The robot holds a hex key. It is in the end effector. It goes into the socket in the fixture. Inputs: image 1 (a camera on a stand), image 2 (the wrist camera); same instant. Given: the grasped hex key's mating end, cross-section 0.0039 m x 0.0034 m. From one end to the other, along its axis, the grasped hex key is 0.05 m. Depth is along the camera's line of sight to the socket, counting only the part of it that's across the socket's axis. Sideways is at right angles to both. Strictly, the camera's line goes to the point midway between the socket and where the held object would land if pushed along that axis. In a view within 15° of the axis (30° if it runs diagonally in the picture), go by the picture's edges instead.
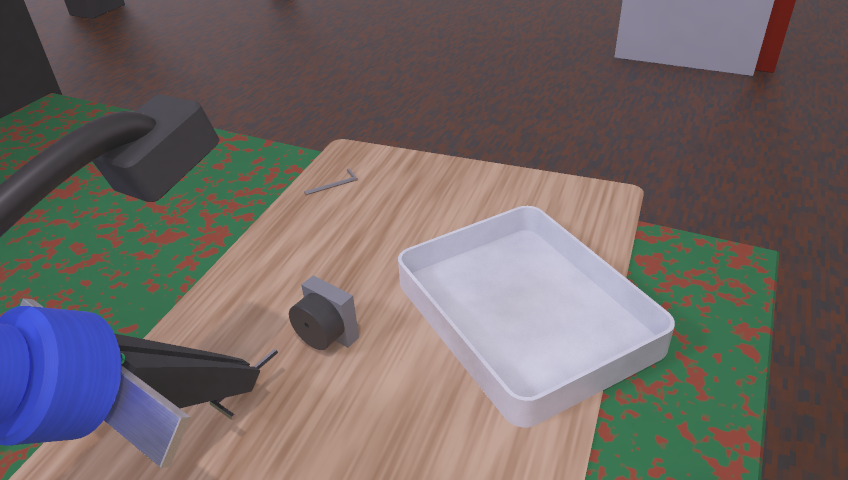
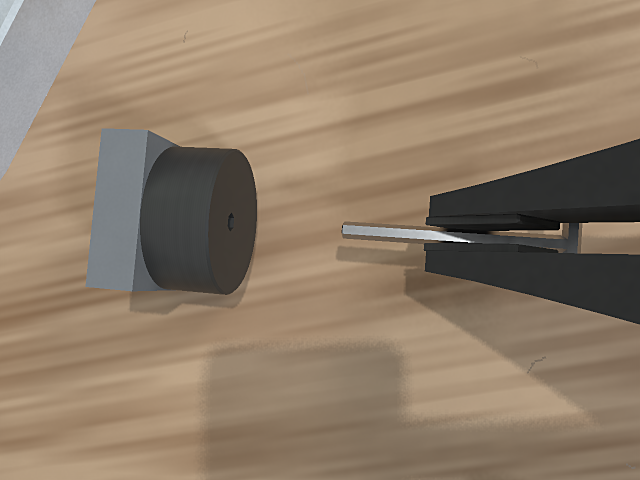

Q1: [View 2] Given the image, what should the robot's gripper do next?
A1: It's lined up and straight, so slide it straight in.
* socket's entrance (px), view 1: (306, 325)
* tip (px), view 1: (276, 351)
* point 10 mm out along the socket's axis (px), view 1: (295, 334)
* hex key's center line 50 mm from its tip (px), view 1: (212, 405)
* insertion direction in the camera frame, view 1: [0.59, -0.51, 0.62]
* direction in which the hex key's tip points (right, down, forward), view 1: [0.59, -0.51, 0.62]
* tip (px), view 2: (342, 229)
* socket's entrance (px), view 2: (230, 222)
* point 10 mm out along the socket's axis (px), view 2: (271, 224)
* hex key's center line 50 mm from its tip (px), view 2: (578, 245)
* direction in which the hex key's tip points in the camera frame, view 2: [-0.97, -0.07, 0.22]
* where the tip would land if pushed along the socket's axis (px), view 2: (230, 222)
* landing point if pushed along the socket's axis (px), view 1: (306, 325)
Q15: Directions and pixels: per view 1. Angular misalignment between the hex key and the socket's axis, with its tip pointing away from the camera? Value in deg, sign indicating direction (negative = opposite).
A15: 0
